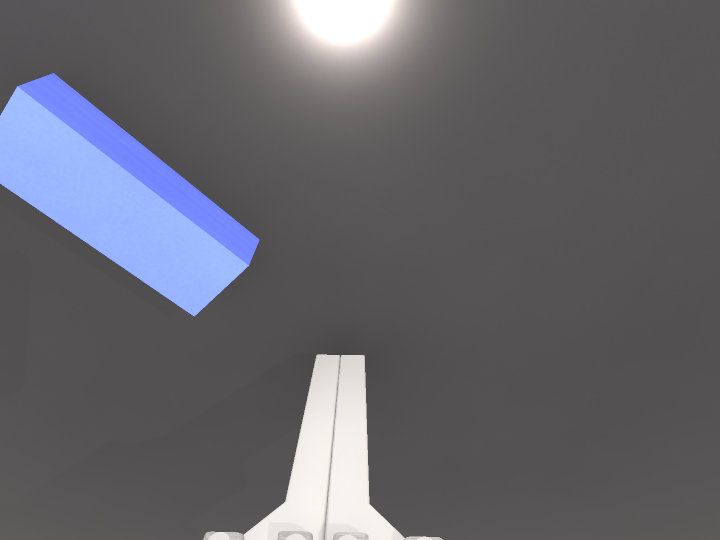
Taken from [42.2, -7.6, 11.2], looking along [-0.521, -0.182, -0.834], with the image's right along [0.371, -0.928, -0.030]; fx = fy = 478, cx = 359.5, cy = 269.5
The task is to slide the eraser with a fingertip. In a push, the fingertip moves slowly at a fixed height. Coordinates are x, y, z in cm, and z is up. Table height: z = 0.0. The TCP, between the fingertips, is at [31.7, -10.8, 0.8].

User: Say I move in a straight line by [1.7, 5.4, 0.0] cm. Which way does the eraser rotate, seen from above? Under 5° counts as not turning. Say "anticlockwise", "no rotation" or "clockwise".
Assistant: clockwise

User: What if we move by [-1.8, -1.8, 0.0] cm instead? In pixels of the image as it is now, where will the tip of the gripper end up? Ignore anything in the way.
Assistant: [374, 431]
